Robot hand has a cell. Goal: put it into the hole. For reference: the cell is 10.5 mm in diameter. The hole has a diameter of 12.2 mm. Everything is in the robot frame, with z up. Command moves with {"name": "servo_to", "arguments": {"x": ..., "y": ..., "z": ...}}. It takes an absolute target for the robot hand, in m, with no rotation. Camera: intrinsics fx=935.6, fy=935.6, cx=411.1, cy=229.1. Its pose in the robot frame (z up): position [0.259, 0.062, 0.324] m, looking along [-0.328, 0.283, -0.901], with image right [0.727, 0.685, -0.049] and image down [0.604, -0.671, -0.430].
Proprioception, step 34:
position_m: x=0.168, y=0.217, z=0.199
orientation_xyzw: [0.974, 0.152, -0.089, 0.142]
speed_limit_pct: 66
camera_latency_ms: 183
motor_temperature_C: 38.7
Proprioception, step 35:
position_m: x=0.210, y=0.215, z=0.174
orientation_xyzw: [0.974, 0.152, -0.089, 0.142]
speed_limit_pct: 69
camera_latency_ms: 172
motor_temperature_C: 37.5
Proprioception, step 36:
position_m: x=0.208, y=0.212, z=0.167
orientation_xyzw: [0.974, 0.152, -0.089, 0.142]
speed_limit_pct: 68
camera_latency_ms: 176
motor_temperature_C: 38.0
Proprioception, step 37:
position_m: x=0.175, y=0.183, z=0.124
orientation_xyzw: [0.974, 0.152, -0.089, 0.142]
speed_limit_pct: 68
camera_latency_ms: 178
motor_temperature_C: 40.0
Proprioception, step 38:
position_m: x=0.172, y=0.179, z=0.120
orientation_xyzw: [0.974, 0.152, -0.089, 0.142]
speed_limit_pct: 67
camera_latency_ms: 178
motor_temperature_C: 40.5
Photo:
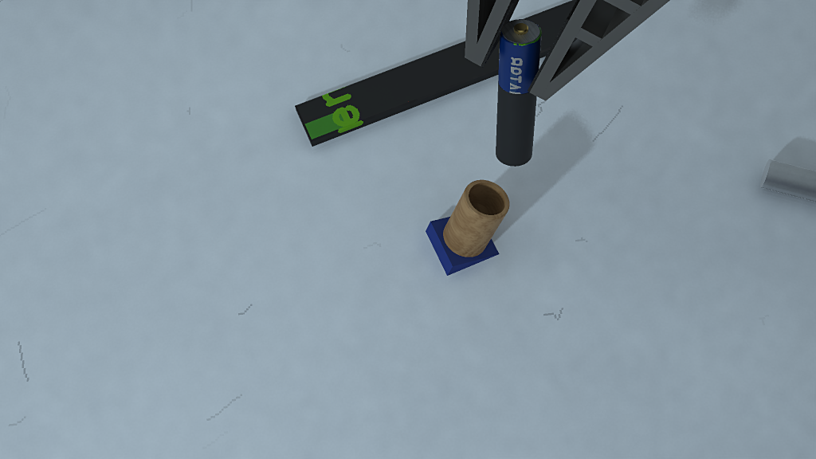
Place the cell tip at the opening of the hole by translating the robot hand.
{"name": "servo_to", "arguments": {"x": 0.167, "y": 0.174, "z": 0.093}}
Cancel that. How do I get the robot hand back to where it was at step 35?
{"name": "servo_to", "arguments": {"x": 0.210, "y": 0.215, "z": 0.174}}
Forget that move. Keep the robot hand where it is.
{"name": "servo_to", "arguments": {"x": 0.172, "y": 0.179, "z": 0.120}}
